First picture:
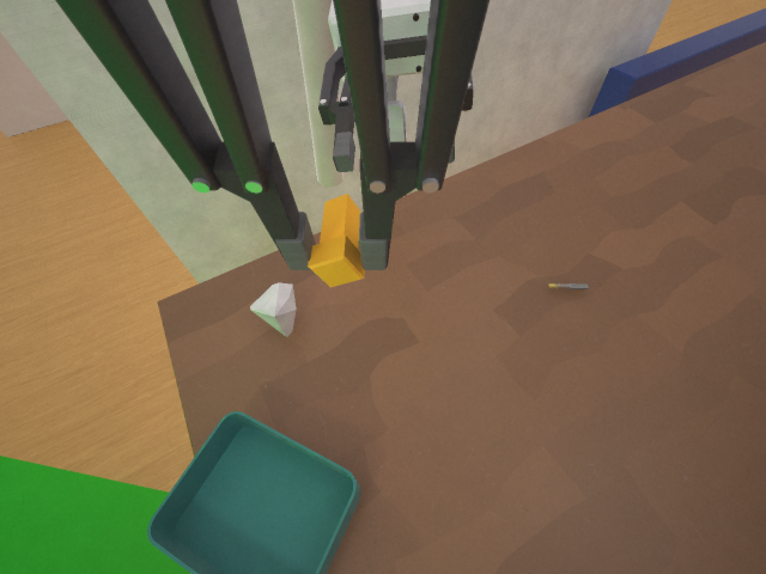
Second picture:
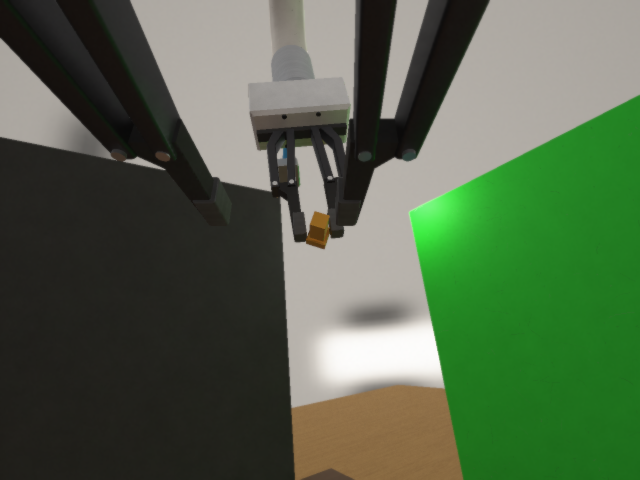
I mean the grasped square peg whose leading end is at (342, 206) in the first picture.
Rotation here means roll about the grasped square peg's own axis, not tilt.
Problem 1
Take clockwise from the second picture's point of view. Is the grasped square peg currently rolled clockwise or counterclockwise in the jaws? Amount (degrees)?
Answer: 25.5° clockwise
